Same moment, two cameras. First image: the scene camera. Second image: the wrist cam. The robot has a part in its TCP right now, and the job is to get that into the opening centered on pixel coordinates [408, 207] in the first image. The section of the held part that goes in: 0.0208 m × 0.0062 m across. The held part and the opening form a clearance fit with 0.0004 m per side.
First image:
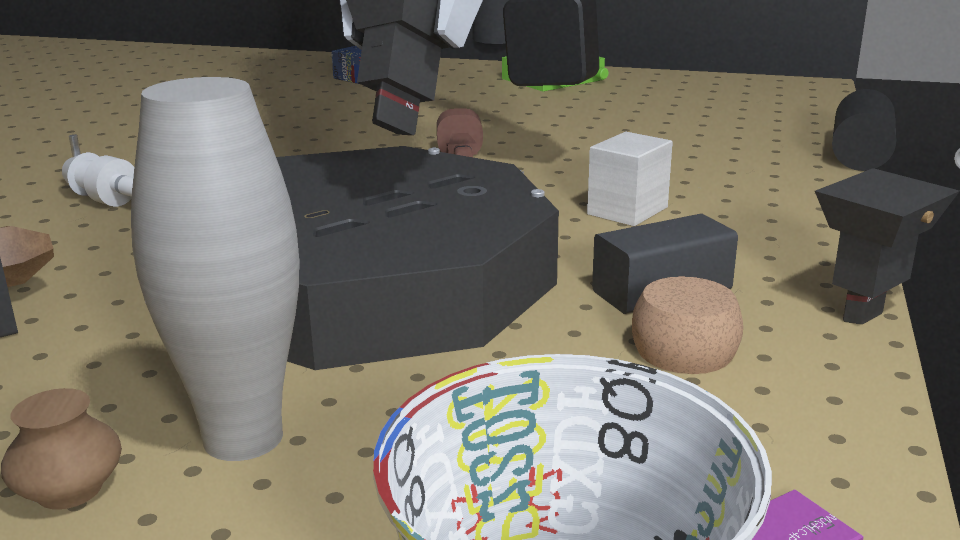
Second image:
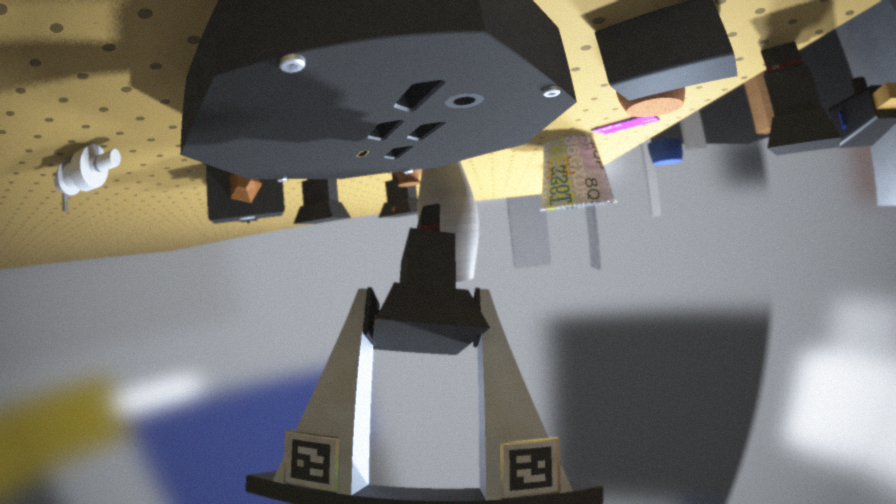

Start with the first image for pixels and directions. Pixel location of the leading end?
(390, 128)

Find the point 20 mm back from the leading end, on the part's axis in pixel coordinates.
(398, 76)

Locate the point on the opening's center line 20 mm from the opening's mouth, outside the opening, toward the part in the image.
(406, 158)

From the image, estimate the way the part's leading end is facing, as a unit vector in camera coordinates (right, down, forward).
[-0.13, 0.98, -0.14]

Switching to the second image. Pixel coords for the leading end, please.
(427, 217)

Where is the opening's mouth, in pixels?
(423, 131)

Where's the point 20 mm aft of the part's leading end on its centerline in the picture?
(425, 262)

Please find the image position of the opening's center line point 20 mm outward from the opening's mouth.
(429, 181)

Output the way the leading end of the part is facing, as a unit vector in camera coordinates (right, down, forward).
[0.00, -0.87, 0.49]

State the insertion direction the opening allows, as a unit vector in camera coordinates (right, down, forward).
[-0.12, -0.99, -0.05]

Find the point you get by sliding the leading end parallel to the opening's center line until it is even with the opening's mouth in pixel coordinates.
(418, 136)

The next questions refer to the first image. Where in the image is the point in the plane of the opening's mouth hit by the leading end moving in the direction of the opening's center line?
(395, 211)

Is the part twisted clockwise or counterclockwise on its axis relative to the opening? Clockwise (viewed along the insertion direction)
counterclockwise

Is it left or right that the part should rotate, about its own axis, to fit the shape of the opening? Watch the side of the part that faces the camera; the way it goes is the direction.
left

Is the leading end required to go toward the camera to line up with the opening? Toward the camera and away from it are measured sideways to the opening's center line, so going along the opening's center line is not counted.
no

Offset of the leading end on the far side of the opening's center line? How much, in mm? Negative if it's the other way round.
-3.7

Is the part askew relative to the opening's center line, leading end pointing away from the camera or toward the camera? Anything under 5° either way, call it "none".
toward

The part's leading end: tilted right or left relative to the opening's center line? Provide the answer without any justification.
left

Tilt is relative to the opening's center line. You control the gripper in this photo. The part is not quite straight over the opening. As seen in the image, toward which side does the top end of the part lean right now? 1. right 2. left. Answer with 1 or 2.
1

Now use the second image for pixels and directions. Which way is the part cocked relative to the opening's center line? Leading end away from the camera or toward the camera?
away

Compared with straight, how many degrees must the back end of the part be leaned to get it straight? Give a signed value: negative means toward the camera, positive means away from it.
+33°
